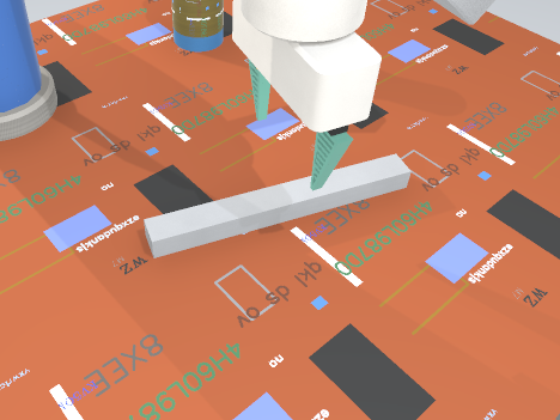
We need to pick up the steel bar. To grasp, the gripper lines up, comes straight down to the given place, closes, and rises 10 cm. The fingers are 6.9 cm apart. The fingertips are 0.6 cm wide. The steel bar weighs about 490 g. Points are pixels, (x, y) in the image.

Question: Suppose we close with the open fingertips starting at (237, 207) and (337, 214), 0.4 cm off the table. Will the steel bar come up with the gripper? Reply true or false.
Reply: false
